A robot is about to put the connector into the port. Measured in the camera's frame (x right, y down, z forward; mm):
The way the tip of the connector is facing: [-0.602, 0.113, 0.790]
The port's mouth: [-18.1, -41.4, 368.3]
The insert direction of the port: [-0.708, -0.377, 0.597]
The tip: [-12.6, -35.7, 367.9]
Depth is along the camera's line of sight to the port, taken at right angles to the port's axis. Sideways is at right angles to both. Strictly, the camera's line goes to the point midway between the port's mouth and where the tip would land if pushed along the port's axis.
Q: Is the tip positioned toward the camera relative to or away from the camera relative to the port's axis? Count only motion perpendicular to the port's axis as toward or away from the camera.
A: away

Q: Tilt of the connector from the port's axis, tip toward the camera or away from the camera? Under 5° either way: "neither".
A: away

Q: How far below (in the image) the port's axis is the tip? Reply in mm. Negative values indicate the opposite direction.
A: 2.9

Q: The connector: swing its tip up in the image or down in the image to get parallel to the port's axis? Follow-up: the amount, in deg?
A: up, 24°
